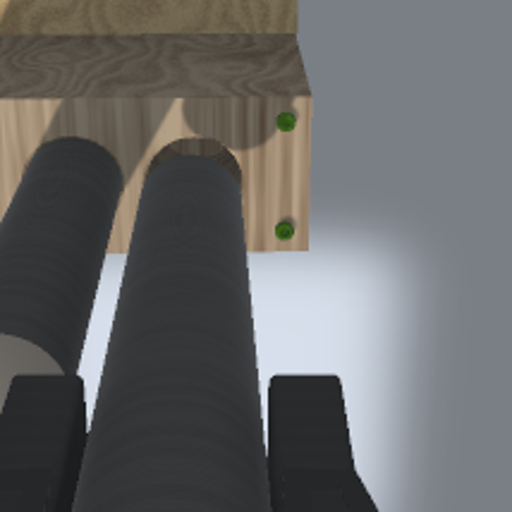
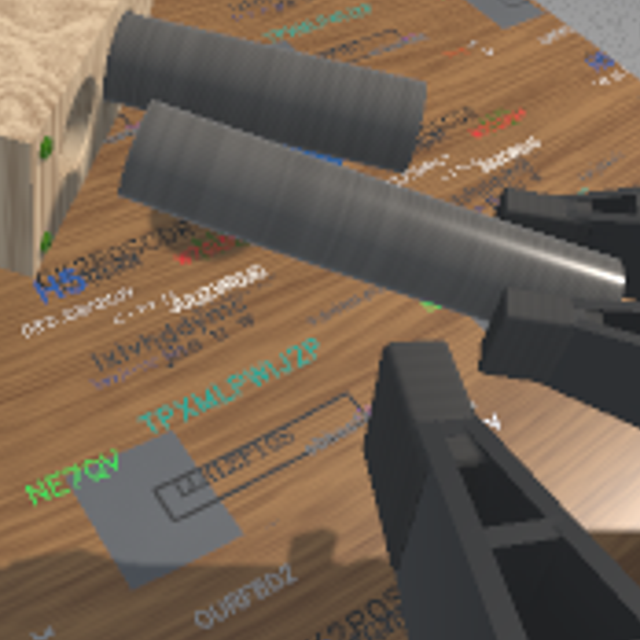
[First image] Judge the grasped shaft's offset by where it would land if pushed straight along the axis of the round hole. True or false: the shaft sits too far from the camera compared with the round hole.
False
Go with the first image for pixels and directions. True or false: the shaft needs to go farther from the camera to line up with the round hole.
True
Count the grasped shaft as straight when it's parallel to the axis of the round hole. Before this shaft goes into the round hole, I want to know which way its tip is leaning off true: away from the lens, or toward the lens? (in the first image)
Away from the lens
